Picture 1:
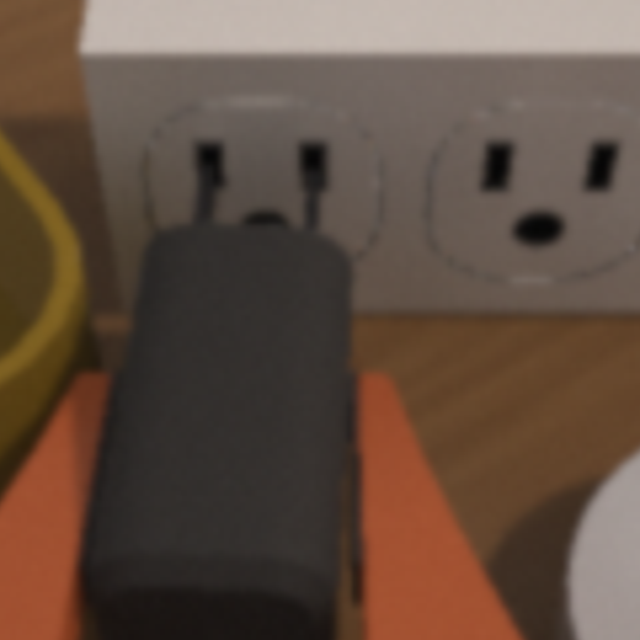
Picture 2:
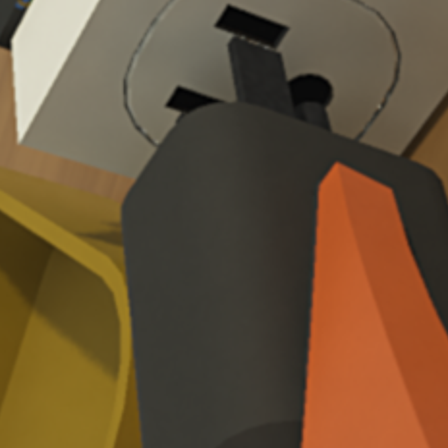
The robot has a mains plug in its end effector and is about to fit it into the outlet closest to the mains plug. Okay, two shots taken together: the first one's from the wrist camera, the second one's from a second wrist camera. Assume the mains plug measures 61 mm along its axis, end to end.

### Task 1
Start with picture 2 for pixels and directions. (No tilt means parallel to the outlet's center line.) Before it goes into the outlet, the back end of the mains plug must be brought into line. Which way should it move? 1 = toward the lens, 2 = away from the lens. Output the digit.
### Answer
1
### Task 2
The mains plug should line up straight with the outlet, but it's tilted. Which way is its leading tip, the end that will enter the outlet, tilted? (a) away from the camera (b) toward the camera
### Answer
b
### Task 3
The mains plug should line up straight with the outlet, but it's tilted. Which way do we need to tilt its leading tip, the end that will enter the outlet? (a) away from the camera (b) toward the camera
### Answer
a
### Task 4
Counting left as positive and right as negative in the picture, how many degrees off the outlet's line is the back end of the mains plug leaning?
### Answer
2°
